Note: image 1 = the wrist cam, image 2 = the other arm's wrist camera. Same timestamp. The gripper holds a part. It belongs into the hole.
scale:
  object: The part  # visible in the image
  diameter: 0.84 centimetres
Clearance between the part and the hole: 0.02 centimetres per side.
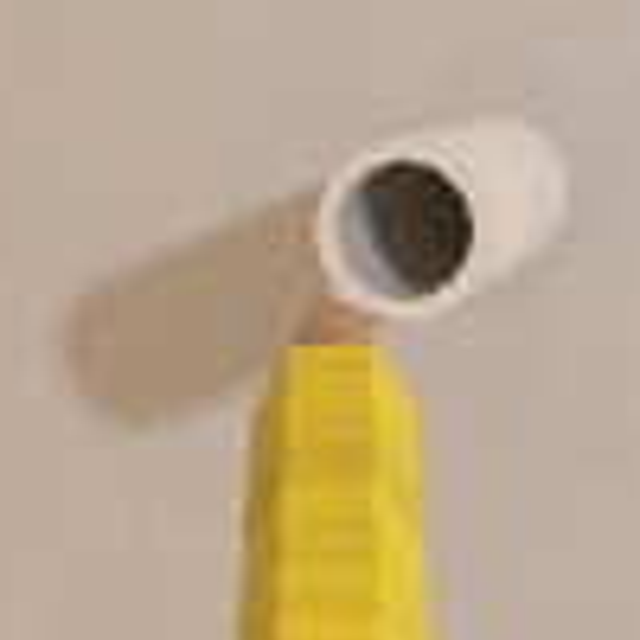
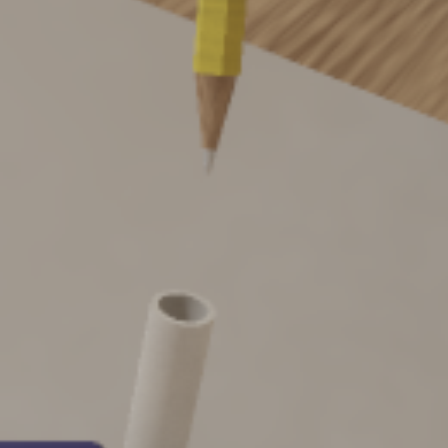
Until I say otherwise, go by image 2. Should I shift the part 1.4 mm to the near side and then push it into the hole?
No. Tilt the part's tail end 6.0 degrees right and 17.9 degrees to the near side, pivoting on its leading end. Then make that move, and push it straight in.
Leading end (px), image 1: [333, 290]
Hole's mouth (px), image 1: [404, 230]
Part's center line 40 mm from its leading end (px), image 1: [332, 608]
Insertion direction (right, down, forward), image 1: [0.20, -0.18, 0.96]
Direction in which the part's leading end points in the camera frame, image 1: [0.00, -0.43, 0.90]
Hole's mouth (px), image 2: [183, 307]
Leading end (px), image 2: [207, 173]
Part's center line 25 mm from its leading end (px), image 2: [220, 27]
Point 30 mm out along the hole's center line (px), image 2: [212, 159]
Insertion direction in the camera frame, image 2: [-0.08, 0.88, 0.47]
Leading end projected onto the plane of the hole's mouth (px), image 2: [181, 303]
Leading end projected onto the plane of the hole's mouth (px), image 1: [416, 250]
